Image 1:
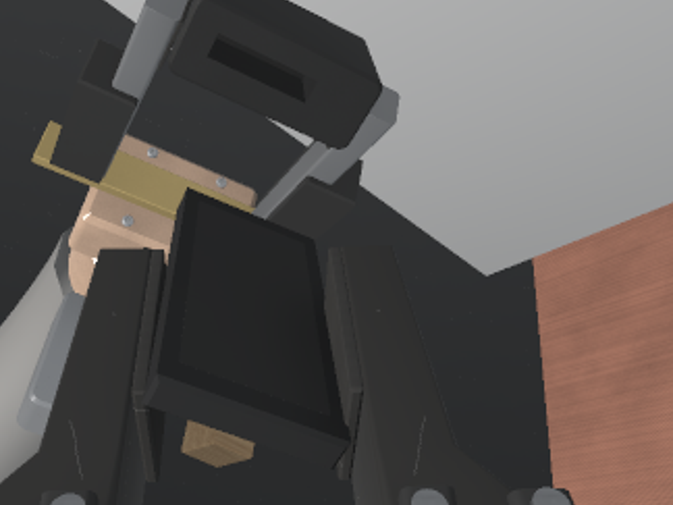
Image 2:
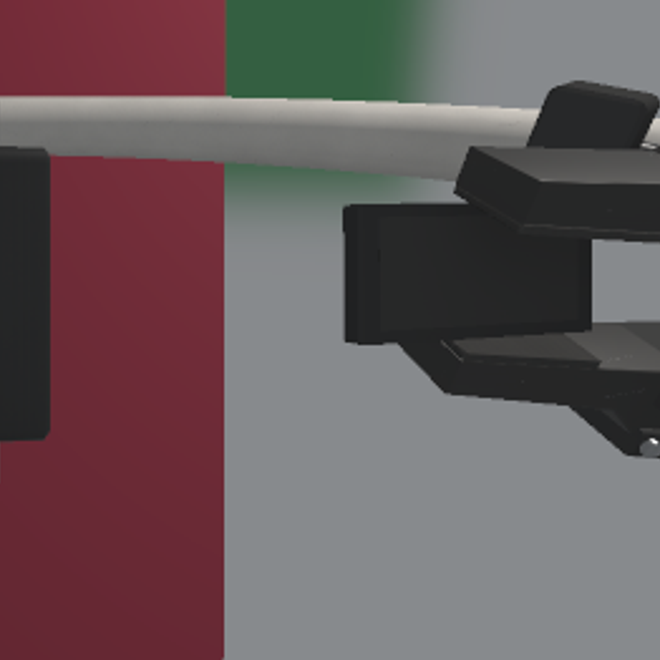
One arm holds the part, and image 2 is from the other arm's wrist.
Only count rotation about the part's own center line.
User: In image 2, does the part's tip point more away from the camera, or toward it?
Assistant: toward
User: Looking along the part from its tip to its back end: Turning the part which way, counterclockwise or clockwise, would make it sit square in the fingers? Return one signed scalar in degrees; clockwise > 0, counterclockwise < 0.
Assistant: 25
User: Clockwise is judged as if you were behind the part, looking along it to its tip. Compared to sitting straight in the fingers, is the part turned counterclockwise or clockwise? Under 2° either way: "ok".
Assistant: clockwise
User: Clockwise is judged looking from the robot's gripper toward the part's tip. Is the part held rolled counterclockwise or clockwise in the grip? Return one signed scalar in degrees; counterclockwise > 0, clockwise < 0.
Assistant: -25
